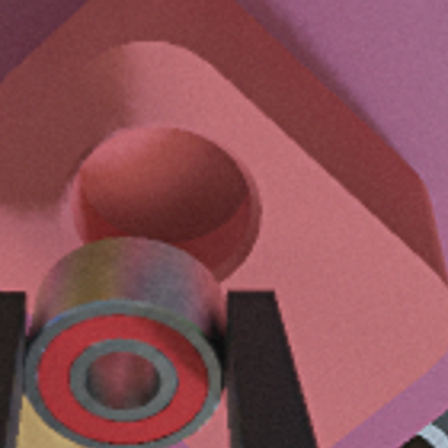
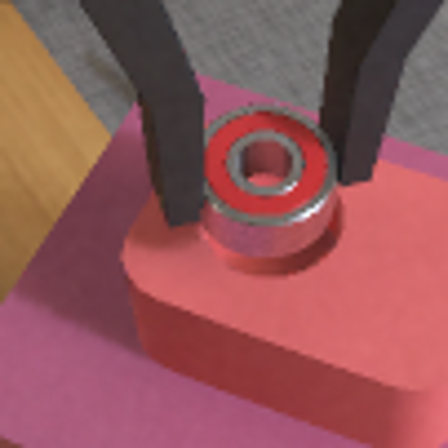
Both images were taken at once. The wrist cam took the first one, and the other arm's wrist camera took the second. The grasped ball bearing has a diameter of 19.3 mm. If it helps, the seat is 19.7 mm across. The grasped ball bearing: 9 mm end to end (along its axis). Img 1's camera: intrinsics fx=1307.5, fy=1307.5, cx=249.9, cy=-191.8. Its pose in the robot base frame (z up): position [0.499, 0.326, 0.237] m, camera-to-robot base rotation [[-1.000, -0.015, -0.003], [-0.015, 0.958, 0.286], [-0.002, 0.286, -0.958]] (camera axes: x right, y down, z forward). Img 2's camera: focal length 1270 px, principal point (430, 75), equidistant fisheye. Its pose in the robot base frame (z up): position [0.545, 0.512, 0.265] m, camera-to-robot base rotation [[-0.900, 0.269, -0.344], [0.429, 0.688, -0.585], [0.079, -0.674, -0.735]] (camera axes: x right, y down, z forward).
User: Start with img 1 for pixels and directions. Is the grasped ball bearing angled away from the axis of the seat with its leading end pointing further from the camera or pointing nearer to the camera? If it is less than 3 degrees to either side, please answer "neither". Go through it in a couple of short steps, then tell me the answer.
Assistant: If it were straight, the grasped ball bearing would be seen about 38° from end-on
It's seen about 44° from end-on
Its back end leans 44 - 38 = 6° further from the camera, so its leading end points nearer to the camera
=> Nearer
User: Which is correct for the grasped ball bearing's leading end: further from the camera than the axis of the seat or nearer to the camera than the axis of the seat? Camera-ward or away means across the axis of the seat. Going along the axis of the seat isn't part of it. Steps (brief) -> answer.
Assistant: Img 1: leading end at (130, 313), seat at (160, 212)
Img 2: leading end at (264, 196), seat at (270, 215)
Let g be the gap along the axis, d the offset away from img 1's camera, and s the offset to the right in img 1
s ≈ -1.8 mm
In img 1 it looks 9.9 mm out along the axis: 0.56 g + 0.83 d + 0.01 s = 9.9
In img 2 it looks 2.7 mm out along the axis: 0.59 g - 0.79 d + 0.18 s = 2.7
Solving: g = 11.1 mm, d = 4.5 mm
=> Further
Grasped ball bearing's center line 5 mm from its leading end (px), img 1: (126, 351)
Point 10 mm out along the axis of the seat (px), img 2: (268, 173)
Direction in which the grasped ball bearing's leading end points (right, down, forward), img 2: [-0.12, 0.60, 0.79]
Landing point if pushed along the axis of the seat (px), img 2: (265, 242)
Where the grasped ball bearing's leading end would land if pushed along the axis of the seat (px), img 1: (139, 246)
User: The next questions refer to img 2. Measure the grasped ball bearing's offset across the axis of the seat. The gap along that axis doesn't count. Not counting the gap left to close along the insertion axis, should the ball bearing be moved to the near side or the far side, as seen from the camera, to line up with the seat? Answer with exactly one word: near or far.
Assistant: far
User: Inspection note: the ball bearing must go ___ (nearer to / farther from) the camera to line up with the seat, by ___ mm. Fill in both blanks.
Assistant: Farther from, 4.8 mm
